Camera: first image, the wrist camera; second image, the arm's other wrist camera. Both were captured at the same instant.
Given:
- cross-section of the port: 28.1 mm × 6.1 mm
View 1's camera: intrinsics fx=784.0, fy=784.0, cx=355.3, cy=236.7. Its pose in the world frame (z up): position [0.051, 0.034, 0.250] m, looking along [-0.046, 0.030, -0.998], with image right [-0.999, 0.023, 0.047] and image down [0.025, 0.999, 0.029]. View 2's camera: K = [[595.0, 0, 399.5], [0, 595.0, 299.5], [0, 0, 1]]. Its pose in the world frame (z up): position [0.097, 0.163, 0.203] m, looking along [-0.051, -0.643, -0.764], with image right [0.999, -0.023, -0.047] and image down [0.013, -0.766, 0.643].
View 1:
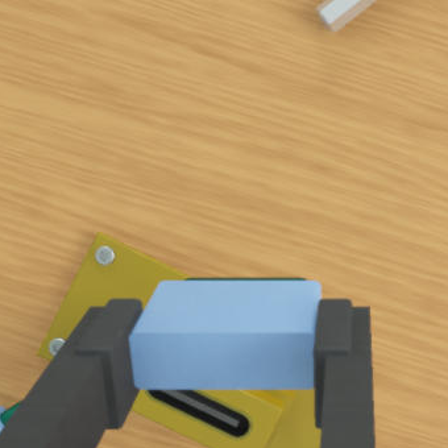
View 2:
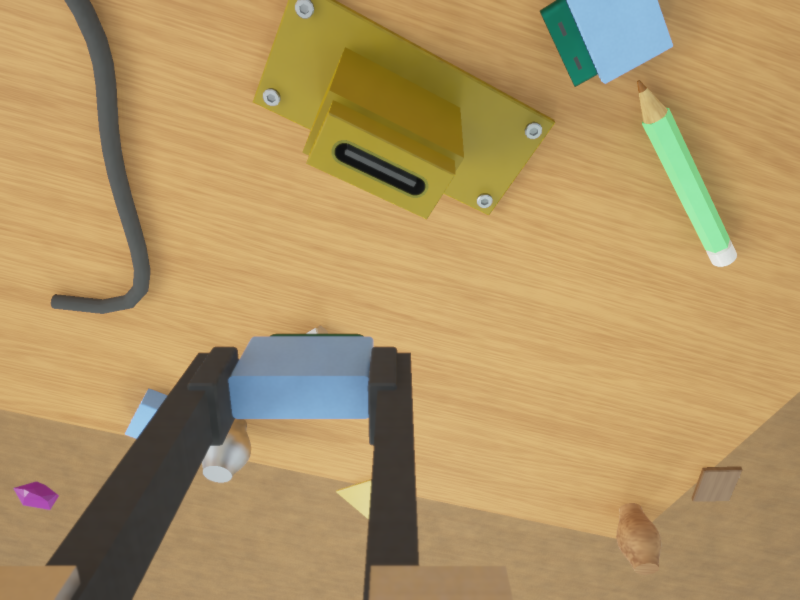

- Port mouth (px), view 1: [198, 406]
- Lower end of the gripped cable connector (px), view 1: [246, 288]
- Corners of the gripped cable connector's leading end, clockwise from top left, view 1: [180, 276], [310, 276], [311, 300], [182, 300]
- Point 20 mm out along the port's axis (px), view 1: [185, 427]
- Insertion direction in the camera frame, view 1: [-0.05, -0.03, 1.00]
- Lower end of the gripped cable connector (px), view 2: [317, 342]
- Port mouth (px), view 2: [380, 169]
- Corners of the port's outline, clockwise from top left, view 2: [340, 139], [428, 182], [418, 198], [331, 157]
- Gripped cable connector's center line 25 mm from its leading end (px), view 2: [303, 387]
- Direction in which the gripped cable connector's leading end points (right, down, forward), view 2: [0.00, -0.36, 0.93]
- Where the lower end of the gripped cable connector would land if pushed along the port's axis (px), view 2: [334, 263]
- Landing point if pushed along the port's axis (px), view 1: [259, 275]

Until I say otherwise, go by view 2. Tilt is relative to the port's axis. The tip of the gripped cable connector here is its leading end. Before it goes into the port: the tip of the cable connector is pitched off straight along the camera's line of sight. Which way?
Away from the lens

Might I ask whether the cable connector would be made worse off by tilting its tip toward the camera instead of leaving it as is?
No

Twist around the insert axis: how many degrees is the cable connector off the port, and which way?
27.3°, counterclockwise

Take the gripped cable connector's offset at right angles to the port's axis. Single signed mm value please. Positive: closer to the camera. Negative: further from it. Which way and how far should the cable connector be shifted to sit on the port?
36

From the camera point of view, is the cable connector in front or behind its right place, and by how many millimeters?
Behind, 36 mm

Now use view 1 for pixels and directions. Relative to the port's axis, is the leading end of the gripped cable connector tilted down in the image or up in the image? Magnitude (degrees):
Up, 19.2 degrees

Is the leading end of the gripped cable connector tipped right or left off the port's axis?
Right
